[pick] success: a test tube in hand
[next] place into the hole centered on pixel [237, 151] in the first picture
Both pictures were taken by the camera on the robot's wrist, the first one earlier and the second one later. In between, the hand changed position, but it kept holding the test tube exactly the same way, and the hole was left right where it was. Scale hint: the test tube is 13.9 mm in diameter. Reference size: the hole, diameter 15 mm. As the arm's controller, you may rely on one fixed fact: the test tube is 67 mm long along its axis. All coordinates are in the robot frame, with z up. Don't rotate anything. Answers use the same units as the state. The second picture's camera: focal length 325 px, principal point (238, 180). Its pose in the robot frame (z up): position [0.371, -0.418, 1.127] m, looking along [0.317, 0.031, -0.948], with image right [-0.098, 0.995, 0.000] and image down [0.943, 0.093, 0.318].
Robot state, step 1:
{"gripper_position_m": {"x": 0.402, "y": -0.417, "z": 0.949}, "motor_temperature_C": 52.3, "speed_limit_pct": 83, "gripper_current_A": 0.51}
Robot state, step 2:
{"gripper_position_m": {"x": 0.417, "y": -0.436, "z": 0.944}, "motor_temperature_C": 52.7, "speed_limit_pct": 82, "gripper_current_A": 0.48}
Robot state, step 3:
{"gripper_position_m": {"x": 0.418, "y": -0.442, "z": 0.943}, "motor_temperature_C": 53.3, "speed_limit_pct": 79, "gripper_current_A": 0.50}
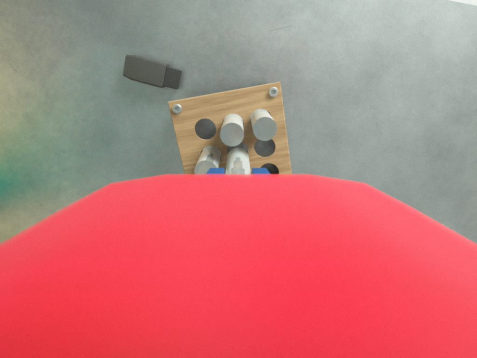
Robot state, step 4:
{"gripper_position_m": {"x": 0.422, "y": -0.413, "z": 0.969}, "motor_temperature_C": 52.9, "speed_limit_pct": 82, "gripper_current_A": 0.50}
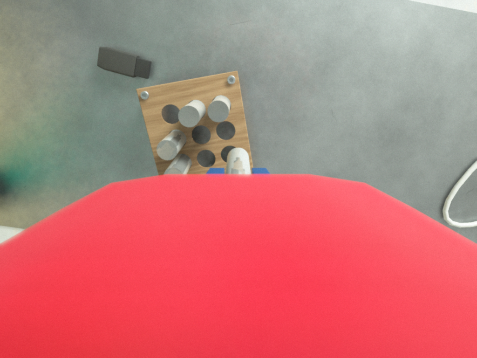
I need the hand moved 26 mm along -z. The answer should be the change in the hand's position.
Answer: {"x": 0.000, "y": 0.000, "z": -0.026}
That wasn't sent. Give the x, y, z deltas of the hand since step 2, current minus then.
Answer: {"x": 0.005, "y": 0.023, "z": 0.025}
